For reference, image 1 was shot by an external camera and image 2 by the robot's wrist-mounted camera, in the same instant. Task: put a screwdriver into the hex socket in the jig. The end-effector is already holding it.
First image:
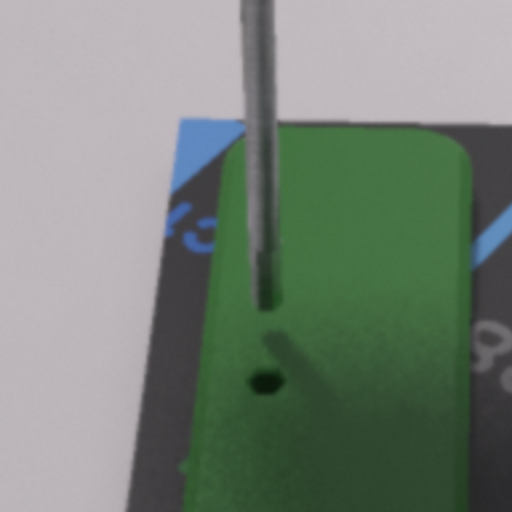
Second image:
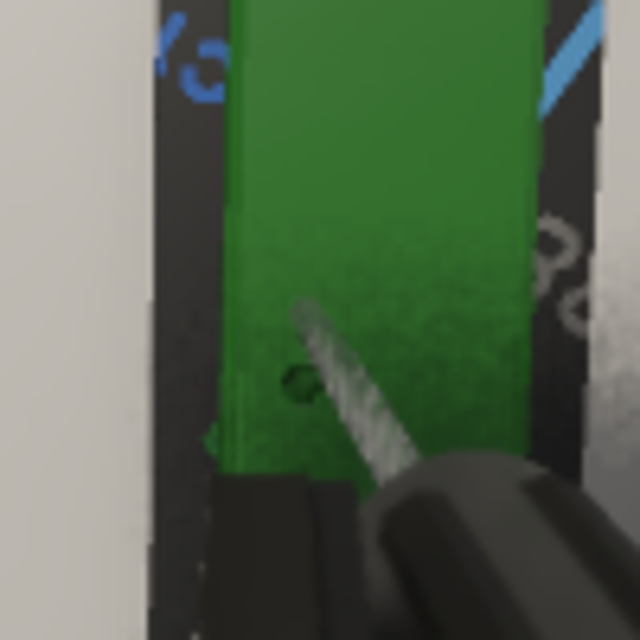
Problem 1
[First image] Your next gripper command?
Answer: Move the screwdriver 1 mm to the left and 8 mm nearer to the camera. Then push it straight in.
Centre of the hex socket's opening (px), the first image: [266, 381]
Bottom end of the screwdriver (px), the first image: [266, 303]
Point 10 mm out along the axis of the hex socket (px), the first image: [262, 320]
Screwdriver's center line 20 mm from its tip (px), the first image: [262, 176]
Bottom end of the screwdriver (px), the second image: [306, 313]
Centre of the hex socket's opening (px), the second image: [302, 385]
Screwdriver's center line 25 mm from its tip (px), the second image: [338, 367]
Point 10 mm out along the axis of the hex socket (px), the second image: [311, 408]
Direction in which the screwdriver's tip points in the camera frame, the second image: [-0.05, -0.17, 0.98]
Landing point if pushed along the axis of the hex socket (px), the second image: [302, 305]
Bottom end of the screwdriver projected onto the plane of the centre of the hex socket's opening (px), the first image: [268, 330]
